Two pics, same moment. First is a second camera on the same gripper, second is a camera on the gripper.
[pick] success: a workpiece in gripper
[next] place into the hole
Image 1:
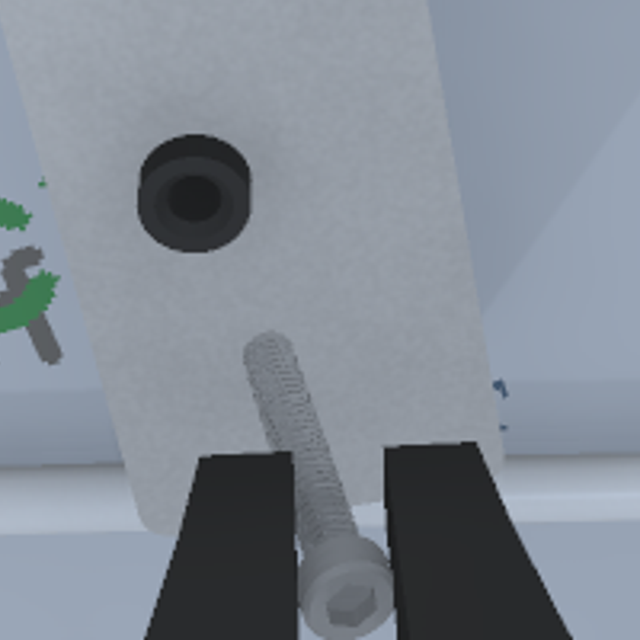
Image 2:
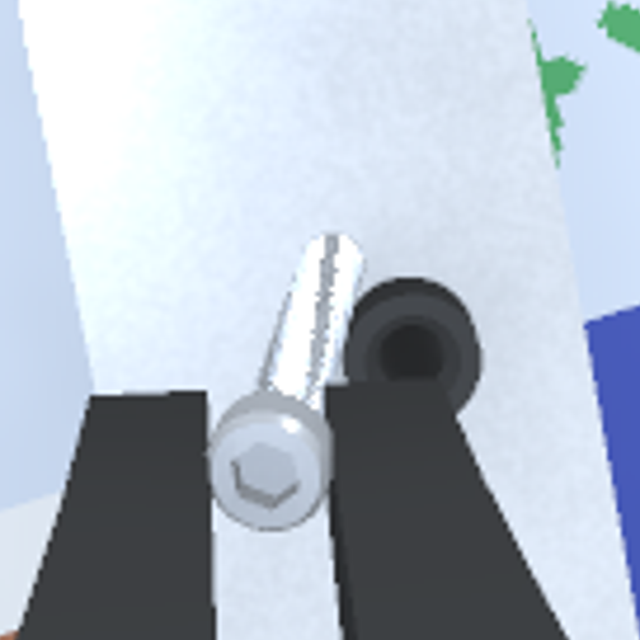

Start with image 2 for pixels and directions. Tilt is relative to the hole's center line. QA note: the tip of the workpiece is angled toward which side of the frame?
Right

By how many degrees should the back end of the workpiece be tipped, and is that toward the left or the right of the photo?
11.1°, toward the right.

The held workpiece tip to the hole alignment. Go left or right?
Right

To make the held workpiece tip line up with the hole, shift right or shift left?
Right

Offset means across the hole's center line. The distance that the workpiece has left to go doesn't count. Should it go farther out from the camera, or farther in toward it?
Farther out from the camera, 9.9 mm.

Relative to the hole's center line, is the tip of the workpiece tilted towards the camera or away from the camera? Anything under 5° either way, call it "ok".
ok

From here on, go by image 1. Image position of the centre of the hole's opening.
x=194, y=205

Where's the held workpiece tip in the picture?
x=267, y=352

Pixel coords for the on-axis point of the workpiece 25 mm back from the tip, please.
x=343, y=581

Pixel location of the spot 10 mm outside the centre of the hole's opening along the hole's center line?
x=190, y=284

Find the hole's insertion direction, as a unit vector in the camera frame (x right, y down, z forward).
[-0.05, -0.40, 0.92]

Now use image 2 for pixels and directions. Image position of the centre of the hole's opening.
x=413, y=362

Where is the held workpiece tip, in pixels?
x=332, y=262

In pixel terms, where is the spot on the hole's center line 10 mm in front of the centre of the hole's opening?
x=429, y=426

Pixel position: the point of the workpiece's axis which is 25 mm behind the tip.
x=272, y=454

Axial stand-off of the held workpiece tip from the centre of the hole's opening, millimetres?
6.6 mm

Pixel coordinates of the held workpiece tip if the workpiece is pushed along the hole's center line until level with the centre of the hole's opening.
x=326, y=227

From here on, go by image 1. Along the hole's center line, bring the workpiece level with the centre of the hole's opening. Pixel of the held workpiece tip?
x=266, y=298

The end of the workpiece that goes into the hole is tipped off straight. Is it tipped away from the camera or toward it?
away

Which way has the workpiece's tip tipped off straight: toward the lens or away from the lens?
Away from the lens, by 3.3°.
